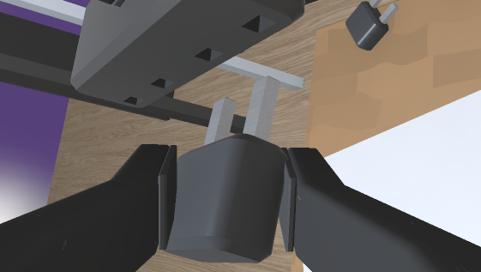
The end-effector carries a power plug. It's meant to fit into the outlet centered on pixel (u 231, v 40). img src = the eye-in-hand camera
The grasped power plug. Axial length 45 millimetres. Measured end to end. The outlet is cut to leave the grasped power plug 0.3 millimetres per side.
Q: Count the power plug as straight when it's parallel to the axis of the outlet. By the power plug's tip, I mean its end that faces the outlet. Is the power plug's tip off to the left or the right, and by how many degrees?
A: The right, 6.8°
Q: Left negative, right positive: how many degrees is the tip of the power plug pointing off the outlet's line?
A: 6.8°
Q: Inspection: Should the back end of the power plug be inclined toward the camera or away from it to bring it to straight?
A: The back end should be inclined 3.7° away from the camera.
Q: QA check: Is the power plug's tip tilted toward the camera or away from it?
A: The tip is tilted 3.7° away from the camera.
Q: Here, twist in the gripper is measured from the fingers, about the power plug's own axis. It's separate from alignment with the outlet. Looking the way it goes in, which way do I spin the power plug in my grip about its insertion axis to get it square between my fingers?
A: Counterclockwise
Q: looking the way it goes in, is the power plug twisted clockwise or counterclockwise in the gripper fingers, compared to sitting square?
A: clockwise
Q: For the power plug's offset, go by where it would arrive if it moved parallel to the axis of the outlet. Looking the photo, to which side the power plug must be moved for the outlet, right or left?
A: Left
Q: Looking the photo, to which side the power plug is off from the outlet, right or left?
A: Right
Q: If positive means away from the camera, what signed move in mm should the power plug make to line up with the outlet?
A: -25.5 mm
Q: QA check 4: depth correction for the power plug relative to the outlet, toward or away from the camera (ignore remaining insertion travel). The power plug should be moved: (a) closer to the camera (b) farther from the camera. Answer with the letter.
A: a
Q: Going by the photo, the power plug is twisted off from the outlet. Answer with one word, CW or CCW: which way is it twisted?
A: CCW
